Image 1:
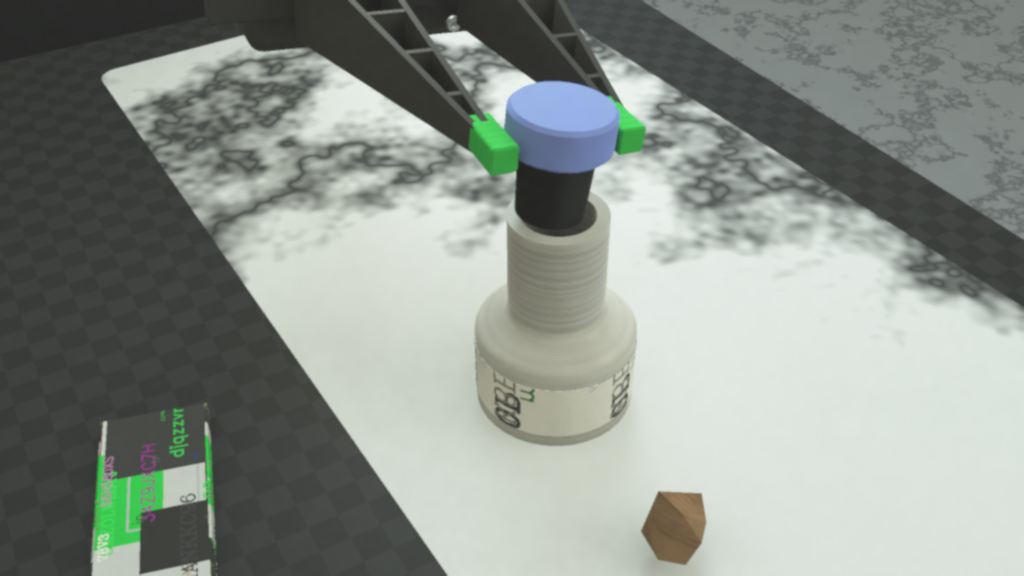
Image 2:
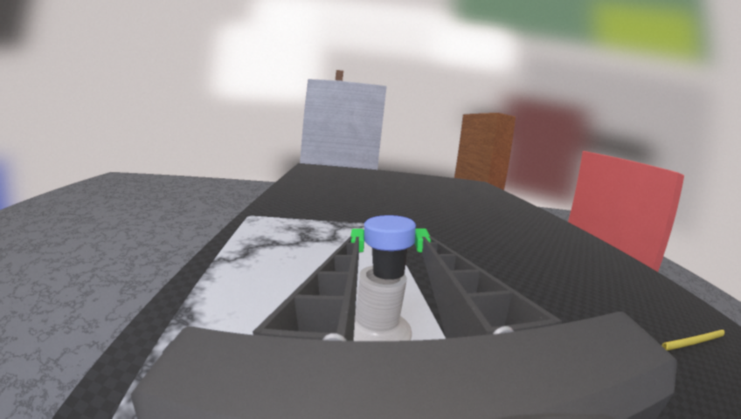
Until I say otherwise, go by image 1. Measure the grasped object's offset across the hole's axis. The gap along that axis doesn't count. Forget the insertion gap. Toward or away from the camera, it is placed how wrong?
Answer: Too much toward the camera

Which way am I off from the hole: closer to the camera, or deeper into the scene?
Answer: Closer to the camera.

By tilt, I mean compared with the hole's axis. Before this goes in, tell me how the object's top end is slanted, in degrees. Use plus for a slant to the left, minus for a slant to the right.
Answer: -6°

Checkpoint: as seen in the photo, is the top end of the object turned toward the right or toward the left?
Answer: right

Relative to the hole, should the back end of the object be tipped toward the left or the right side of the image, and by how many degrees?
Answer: Toward the left side, 6 degrees

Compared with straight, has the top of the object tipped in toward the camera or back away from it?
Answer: It has tipped 2 degrees back away from the camera.

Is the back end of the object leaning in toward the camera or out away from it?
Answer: away

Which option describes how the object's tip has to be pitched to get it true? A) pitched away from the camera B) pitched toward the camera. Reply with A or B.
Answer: A

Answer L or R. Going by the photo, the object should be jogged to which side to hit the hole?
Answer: R
